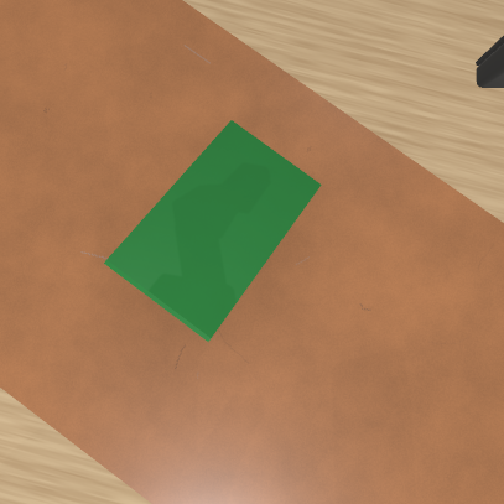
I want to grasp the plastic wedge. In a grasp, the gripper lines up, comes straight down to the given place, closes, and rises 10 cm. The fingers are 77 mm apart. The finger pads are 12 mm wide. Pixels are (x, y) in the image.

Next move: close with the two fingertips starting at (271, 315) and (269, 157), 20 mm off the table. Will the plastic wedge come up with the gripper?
No
